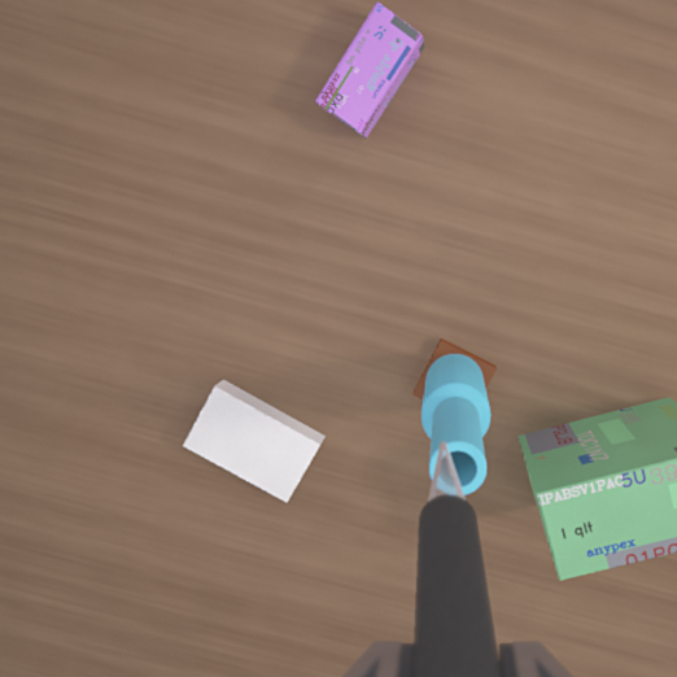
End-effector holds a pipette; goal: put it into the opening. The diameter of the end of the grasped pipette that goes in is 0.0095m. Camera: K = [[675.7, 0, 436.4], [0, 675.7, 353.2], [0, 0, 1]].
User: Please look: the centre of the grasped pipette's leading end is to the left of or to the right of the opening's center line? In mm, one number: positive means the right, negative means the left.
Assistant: -3.9

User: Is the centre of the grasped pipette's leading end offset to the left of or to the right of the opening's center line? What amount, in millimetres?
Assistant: left, 3.9 mm
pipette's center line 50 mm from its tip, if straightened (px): [441, 529]

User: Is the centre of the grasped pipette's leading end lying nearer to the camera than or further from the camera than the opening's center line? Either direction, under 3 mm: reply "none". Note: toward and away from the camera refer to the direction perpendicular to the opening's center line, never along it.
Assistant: nearer

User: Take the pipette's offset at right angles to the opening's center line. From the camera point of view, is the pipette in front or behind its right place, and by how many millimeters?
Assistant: In front, 8.6 mm
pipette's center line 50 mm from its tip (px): [448, 527]
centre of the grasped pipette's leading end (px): [443, 445]
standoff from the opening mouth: 4.3 mm
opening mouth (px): [457, 469]

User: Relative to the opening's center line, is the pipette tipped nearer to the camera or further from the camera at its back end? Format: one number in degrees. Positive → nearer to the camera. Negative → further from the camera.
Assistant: 0
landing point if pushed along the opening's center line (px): [443, 439]
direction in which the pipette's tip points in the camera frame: [-0.01, -0.19, 0.98]

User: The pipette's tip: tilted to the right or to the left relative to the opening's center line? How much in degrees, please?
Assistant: left, 1 deg
